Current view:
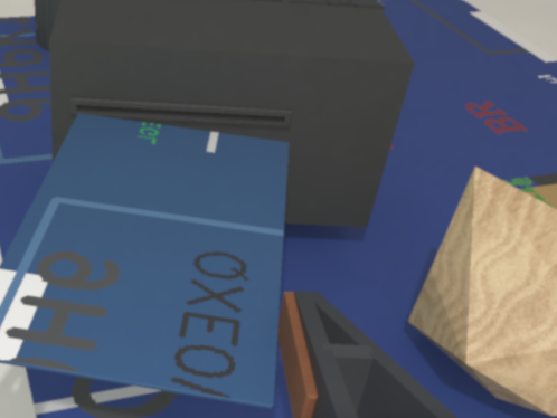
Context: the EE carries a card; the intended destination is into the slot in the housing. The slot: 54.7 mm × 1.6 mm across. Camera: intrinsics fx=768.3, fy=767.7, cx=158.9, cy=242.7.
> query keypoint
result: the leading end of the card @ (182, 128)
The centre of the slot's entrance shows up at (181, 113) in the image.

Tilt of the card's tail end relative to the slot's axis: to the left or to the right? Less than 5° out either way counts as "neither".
left

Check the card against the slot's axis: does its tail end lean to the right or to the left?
left

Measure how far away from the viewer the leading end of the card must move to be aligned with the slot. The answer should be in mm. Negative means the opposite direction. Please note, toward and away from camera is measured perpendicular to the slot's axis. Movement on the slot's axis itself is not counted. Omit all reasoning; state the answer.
-0.1

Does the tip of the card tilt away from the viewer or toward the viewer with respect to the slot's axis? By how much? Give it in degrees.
away, 1°
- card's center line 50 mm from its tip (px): (148, 249)
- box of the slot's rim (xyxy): [79, 105, 282, 122]
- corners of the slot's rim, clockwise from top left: (79, 105), (282, 116), (281, 122), (79, 110)
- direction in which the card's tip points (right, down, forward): [0.16, -0.60, 0.78]
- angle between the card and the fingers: 10°
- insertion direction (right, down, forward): [0.00, -0.62, 0.79]
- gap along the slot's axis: 7.8 mm
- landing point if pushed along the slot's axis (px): (181, 114)
